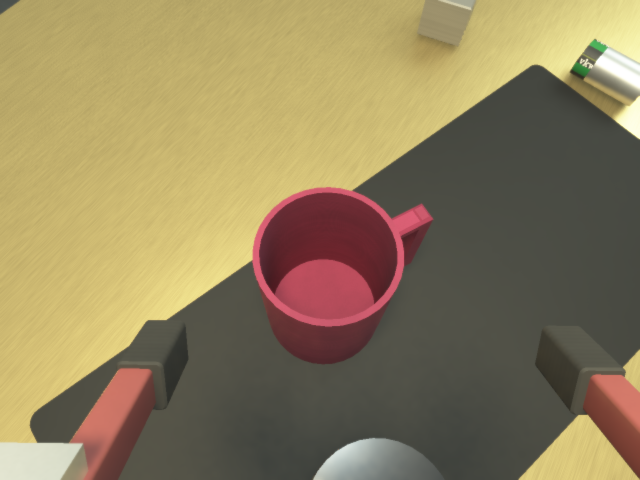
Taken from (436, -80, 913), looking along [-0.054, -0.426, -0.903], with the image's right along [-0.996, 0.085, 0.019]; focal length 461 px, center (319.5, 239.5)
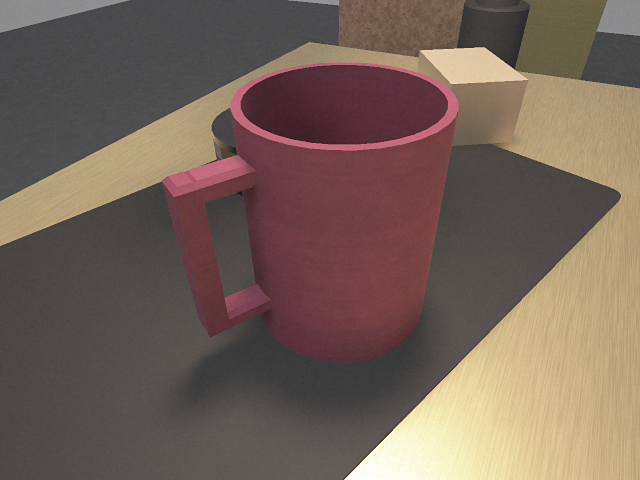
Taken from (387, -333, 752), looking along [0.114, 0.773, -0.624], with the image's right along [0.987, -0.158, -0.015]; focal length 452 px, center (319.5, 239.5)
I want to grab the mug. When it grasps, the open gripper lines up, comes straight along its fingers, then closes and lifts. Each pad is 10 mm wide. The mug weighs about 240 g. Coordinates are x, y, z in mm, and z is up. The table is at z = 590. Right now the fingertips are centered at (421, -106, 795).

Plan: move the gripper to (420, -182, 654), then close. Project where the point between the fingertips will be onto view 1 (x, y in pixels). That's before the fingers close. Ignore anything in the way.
(325, 271)

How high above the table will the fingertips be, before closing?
64 mm

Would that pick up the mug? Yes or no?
Yes
